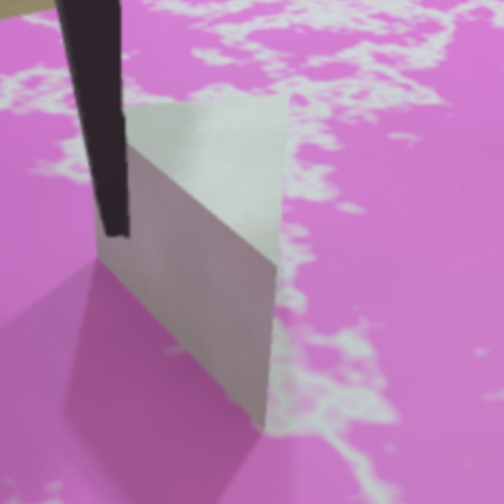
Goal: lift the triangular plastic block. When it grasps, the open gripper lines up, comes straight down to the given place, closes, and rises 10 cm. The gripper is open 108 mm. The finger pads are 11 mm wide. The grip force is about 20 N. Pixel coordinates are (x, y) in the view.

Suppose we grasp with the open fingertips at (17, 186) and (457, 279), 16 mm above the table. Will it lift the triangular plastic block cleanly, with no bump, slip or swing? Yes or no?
Yes
